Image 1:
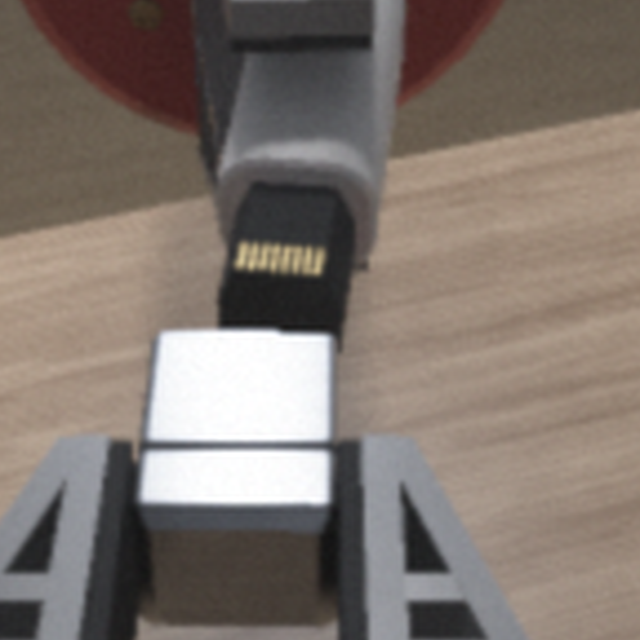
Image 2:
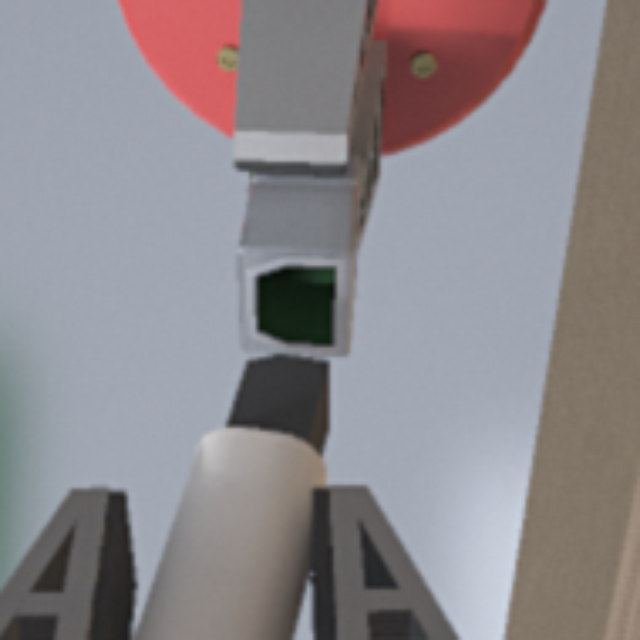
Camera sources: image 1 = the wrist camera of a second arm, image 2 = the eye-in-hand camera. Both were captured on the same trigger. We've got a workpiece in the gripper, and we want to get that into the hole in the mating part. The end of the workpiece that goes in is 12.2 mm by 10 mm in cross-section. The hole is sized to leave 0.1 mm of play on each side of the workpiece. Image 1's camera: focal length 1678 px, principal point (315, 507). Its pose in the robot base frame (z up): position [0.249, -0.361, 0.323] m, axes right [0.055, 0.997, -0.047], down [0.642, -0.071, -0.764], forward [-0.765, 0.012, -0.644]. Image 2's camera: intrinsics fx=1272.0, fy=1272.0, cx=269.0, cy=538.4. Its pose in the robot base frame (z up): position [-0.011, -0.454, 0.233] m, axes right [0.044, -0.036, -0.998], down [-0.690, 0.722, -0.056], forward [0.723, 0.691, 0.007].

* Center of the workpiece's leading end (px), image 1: (278, 312)
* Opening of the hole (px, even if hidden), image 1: (247, 393)
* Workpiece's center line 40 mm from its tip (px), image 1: (324, 68)
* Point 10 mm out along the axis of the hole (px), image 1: (251, 328)
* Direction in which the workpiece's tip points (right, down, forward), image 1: [-0.11, 0.76, -0.64]
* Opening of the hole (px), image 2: (295, 306)
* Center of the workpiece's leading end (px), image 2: (289, 389)
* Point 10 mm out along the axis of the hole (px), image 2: (288, 356)
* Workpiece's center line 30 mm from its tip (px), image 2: (230, 591)
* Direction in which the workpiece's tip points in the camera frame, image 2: [0.22, -0.79, 0.58]
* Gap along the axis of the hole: 13 mm
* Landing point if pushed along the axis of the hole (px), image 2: (297, 322)
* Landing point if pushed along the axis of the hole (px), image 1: (275, 396)
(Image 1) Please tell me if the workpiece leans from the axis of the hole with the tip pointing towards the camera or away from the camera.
Away
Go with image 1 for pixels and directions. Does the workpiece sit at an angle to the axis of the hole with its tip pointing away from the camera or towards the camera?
Away
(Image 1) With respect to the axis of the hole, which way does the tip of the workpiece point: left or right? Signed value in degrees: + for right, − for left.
-6
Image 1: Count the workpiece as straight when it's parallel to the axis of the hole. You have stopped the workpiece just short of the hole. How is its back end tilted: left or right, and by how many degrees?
Right, 6°
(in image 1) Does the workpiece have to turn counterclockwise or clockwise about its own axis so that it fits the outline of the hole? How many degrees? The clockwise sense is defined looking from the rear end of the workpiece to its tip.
0°
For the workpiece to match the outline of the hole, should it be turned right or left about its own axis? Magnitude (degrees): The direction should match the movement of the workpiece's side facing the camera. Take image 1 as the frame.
0°
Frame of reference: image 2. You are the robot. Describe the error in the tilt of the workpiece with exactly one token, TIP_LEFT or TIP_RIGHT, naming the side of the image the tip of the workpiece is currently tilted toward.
TIP_RIGHT
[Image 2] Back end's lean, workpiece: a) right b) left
b
